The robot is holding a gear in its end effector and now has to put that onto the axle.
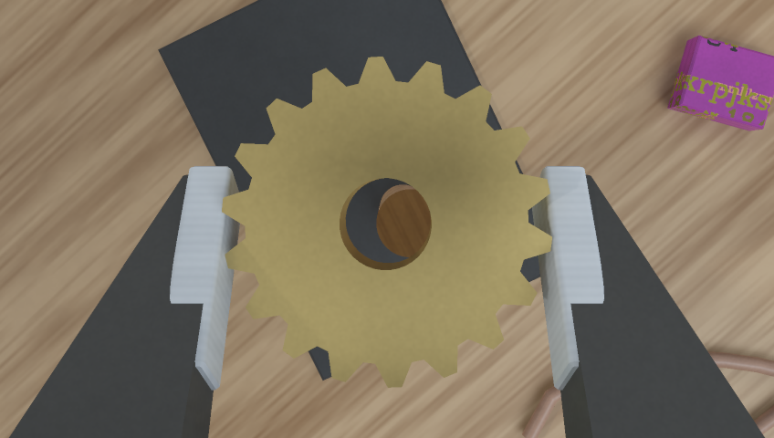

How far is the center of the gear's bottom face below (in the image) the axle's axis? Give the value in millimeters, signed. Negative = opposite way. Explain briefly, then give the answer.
Leading end at (388, 220), axle at (410, 223)
Gap along the axis ≈ 10.3 mm
Pushed straight on, it lands at (388, 216)
Its miss has a component of 6.5 px toward the top of the picture
Scale that way ≈ 5.8 px/mm
Offset = 6.5 / 5.8 = 1.1 mm
=> -1.1
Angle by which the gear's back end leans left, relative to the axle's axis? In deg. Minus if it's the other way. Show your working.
Leading end at (388, 220)
10 mm back along its center line: (384, 224)
If it were straight, that would be at (388, 225)
The difference has a component of 3.2 px left
At about 6.97 px/mm, that's 3.2 / 6.97 = 0.5 mm
Its back end leans asin(0.5 / 10) = 3° that way, so its leading end points right
=> 3
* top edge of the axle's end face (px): (410, 189)
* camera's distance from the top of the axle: 12.2 cm
